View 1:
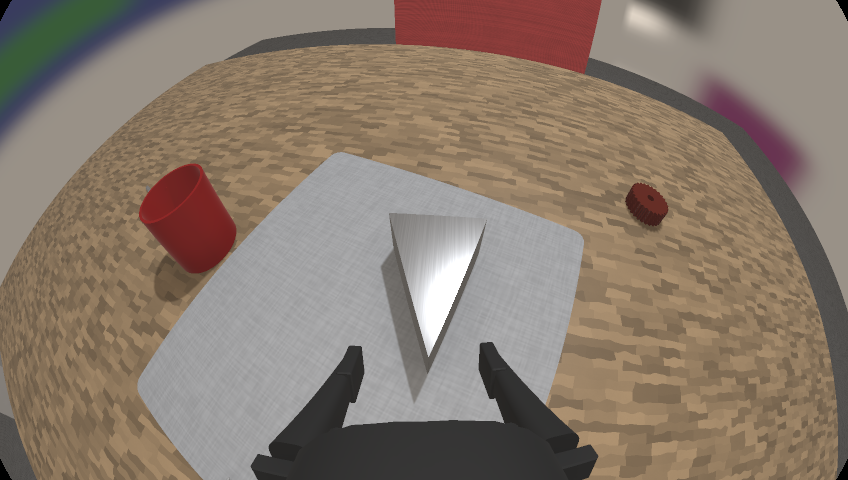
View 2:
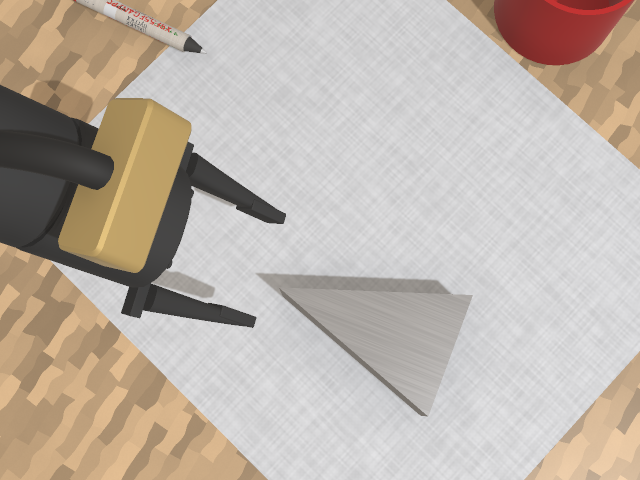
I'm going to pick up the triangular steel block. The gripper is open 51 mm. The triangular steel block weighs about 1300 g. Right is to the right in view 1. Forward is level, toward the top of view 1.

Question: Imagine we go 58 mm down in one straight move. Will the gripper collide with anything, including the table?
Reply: No.
